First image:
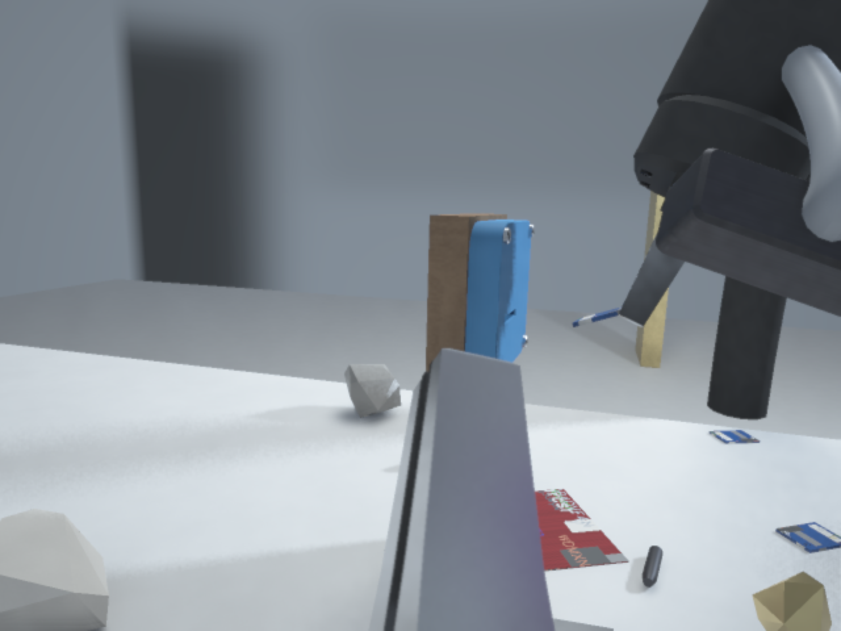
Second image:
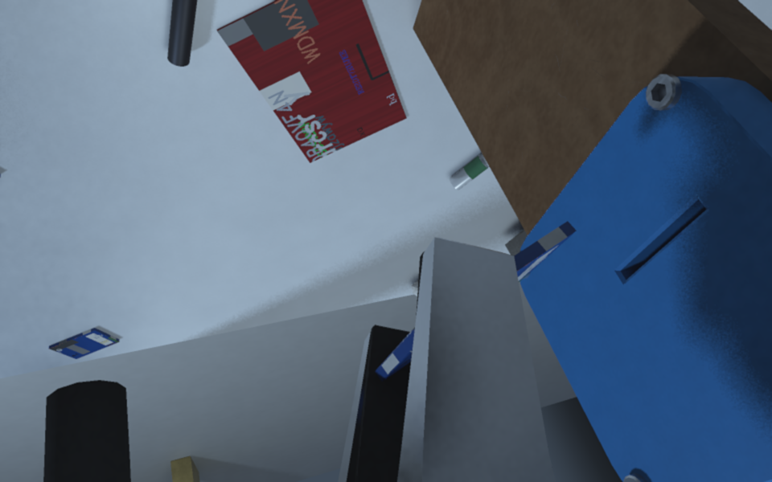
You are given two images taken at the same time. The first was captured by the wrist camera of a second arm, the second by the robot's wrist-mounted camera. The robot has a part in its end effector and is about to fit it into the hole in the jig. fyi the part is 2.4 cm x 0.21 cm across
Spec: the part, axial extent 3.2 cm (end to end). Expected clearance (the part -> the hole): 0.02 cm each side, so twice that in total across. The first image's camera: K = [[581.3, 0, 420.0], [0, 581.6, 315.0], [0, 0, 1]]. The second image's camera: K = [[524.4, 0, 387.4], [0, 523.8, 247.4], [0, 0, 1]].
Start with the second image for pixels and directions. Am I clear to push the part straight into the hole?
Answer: Not yet. Swing the part's tail end 18 degrees up in the image and 11 degrees farther from the camera, pivoting on its leading end. Twist it 5 degrees counterclockwise, as seen from its tail end. Then push it straight in.
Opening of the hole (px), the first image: x=510, y=316
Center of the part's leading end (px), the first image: x=576, y=322
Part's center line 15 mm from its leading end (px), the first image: x=609, y=313
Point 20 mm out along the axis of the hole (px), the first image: x=552, y=320
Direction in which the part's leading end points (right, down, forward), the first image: [-0.88, 0.27, 0.39]
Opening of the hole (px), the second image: x=656, y=243
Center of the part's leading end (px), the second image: x=533, y=261
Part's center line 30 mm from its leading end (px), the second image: x=411, y=344
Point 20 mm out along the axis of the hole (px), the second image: x=579, y=255
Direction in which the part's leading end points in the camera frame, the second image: [0.75, -0.39, 0.54]
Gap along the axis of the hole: 31 mm
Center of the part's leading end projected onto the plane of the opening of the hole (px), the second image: x=656, y=243
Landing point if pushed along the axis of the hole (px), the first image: x=510, y=316
